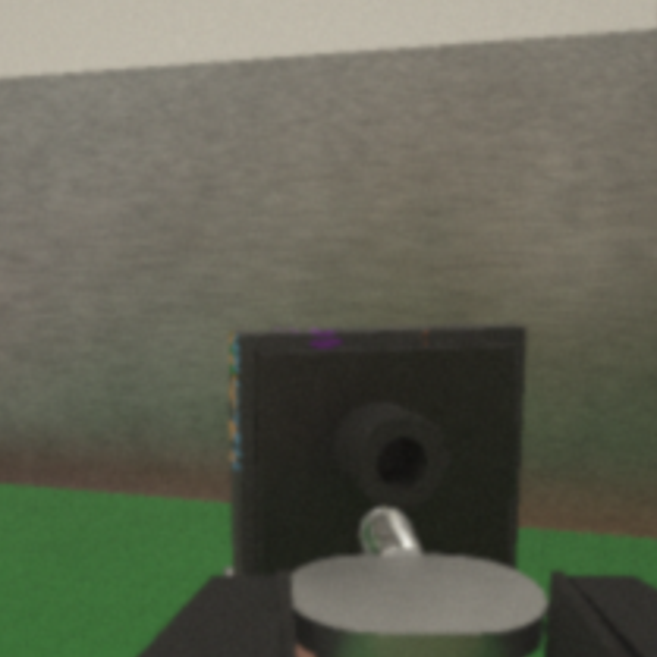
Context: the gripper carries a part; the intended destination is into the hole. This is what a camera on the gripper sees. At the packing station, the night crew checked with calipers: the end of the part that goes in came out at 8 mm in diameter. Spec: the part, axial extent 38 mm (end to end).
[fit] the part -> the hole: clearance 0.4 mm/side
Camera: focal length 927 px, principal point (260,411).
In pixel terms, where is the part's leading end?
(385,531)

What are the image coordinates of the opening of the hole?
(402,463)

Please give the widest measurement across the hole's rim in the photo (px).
53 px

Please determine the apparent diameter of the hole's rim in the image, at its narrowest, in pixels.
49 px

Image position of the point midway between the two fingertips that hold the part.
(418,620)

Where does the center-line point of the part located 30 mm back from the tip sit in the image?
(417,620)

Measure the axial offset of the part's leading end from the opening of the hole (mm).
11 mm

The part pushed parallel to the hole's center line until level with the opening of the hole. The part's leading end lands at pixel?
(361,511)

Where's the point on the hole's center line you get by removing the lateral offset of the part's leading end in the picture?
(429,479)

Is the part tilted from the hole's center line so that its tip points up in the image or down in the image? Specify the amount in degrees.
Up, 4°

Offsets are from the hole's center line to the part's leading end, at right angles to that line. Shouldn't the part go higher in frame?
Yes

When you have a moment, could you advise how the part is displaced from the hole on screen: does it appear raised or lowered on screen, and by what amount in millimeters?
Lowered, 8 mm

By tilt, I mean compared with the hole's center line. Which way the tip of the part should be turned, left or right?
It should be turned to the left.

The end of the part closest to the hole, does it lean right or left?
It leans right.

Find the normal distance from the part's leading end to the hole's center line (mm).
10 mm
